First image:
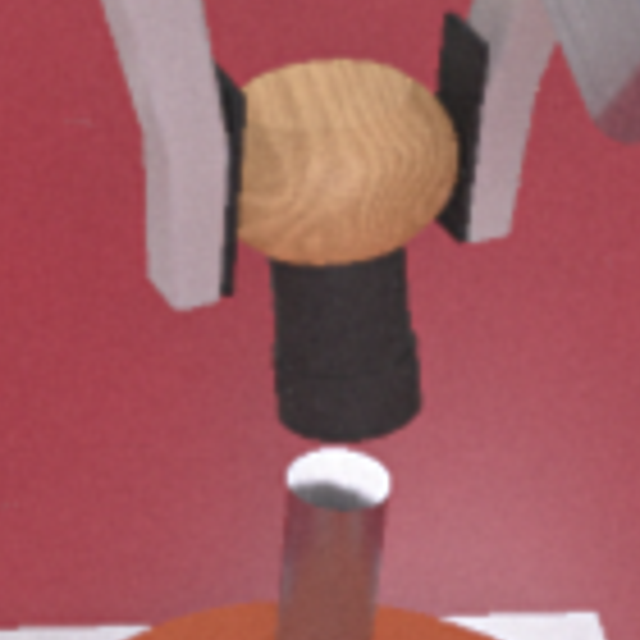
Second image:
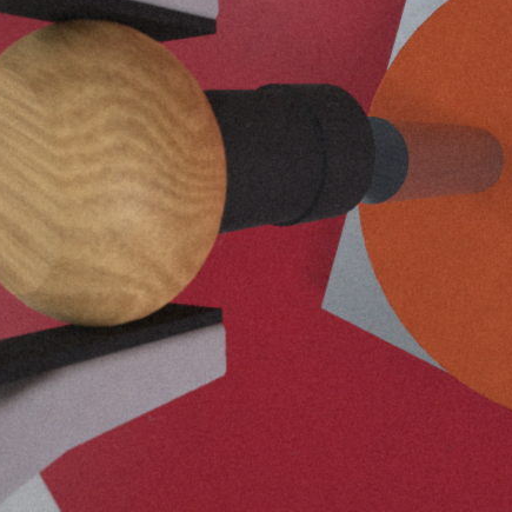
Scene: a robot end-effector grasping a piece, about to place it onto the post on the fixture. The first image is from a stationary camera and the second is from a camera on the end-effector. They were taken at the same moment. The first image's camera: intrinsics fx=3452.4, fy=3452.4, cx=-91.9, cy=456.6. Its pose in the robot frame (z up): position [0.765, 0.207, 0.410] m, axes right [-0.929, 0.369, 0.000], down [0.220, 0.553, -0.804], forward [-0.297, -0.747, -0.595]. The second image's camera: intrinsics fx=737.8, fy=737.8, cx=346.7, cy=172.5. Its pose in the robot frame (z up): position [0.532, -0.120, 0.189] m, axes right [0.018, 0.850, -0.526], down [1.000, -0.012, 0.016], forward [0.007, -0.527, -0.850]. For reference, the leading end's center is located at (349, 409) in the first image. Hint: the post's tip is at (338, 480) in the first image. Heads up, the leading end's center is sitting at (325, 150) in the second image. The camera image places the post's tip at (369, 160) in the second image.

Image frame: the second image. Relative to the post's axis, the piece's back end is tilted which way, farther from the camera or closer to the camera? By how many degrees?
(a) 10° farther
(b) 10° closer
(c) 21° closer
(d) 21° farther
a
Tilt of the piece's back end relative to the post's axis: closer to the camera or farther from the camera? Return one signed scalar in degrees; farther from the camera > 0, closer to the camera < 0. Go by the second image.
+10
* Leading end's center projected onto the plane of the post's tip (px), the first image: (343, 472)
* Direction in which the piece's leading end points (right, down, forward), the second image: [0.67, -0.09, 0.74]
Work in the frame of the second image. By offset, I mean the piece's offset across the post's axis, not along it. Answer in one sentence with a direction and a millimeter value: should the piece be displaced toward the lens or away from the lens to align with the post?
It should be displaced 1.6 mm toward the lens.
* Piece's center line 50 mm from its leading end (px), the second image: (52, 177)
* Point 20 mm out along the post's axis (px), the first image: (347, 381)
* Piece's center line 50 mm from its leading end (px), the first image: (325, 128)
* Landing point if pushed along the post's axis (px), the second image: (362, 151)
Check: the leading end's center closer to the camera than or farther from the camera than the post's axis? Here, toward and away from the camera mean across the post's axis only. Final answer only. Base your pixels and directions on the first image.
Farther
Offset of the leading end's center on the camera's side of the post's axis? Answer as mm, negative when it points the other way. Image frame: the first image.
-2.3
